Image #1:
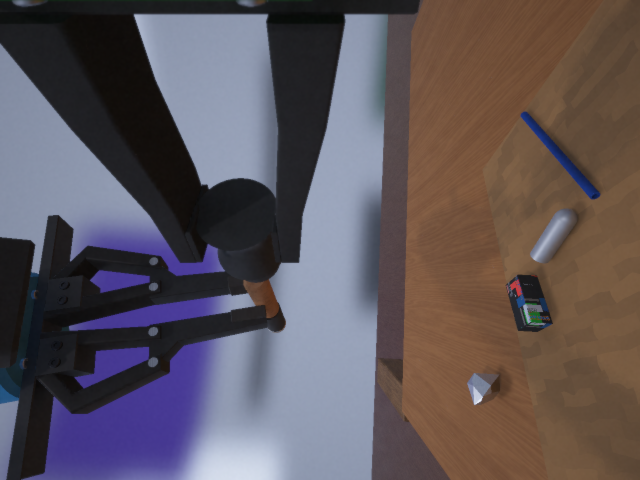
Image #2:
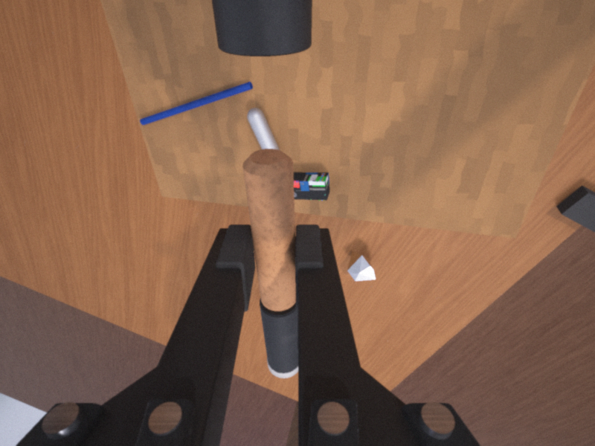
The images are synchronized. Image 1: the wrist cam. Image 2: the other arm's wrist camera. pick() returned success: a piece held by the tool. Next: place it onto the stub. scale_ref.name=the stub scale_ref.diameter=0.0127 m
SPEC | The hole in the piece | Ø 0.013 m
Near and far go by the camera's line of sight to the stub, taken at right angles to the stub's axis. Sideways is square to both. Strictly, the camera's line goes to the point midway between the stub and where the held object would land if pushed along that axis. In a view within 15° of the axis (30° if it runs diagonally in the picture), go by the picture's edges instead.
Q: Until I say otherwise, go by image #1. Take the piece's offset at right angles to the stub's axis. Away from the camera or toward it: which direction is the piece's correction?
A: Away from the camera.

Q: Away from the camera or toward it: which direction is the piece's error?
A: Toward the camera.

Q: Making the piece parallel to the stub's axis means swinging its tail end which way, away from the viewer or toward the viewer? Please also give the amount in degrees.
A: away, 1 degree
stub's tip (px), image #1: (255, 279)
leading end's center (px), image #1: (257, 261)
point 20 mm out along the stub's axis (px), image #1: (247, 264)
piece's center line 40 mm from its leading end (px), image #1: (238, 216)
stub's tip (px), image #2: (267, 156)
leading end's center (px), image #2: (265, 46)
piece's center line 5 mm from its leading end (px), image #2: (263, 19)
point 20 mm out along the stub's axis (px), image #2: (260, 70)
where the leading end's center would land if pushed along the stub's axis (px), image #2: (272, 147)
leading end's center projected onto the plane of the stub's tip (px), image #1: (265, 279)

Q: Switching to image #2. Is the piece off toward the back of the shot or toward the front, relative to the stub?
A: Toward the back
